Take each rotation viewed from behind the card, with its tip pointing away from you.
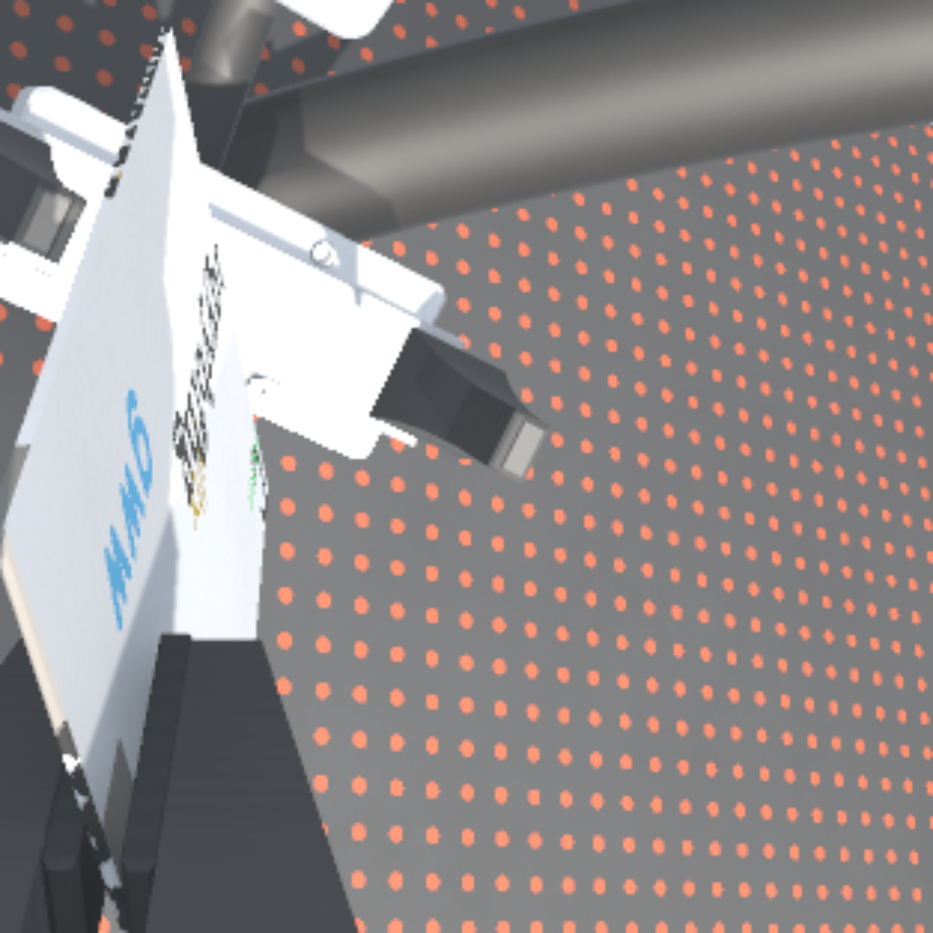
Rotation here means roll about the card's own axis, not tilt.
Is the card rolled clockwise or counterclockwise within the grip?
Counterclockwise

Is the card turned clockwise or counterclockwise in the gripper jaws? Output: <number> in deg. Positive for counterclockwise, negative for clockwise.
9
